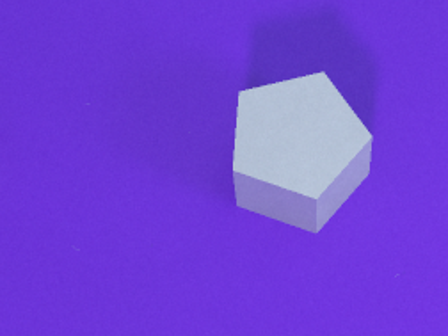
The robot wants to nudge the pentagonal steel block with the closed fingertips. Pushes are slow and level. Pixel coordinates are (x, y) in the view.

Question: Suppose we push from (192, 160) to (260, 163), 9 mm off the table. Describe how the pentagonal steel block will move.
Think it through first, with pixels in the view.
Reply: In the view, it goes mostly right.
The center of mass is at (297, 152). Projected to the push's height, it's at (297, 163).
The push's line passes through the center of mass.
Pushing right, through the center of mass, slides it with almost no turn.
Answer: It slides along with almost no turn.
